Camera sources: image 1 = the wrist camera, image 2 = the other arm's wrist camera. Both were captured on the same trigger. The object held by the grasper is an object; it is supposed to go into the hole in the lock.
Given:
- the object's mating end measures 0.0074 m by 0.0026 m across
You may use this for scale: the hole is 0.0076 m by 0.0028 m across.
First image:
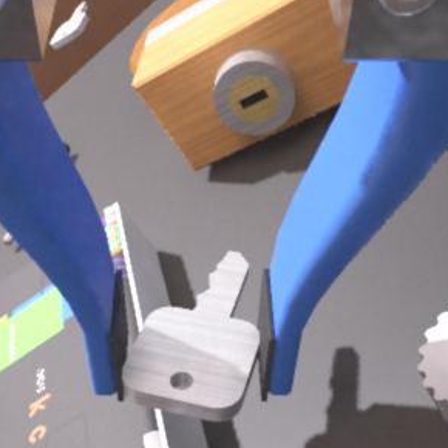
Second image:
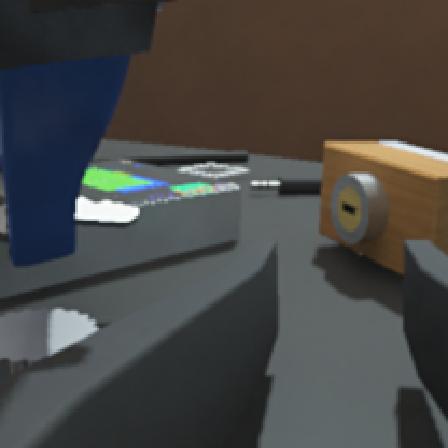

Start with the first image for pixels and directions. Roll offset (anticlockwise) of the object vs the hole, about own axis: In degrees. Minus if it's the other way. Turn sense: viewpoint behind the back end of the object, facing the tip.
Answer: -32
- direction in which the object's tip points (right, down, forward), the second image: [0.88, 0.04, 0.47]
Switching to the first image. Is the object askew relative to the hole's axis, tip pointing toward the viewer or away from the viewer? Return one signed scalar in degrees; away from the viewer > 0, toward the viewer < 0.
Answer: 2
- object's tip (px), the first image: (234, 257)
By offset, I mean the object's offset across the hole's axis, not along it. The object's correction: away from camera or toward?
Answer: Away from the camera.
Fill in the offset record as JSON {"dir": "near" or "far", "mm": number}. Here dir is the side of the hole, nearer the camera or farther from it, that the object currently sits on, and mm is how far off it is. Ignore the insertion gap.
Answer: {"dir": "near", "mm": 4.6}
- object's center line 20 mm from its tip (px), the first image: (206, 325)
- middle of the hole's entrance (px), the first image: (253, 99)
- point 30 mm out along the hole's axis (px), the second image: (258, 215)
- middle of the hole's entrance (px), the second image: (349, 209)
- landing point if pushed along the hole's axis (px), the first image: (256, 83)
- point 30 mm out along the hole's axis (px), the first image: (244, 168)
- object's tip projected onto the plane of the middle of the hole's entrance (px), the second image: (355, 199)
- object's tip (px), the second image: (136, 215)
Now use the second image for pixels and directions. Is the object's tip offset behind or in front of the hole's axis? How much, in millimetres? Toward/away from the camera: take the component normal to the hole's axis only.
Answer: 3.7 mm in front
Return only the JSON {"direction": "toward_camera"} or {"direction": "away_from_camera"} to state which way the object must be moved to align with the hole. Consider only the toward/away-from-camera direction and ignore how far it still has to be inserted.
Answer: {"direction": "away_from_camera"}
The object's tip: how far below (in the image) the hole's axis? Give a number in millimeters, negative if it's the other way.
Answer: -2.7
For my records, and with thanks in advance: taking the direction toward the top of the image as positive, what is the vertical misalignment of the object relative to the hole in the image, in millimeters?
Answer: +2.7 mm
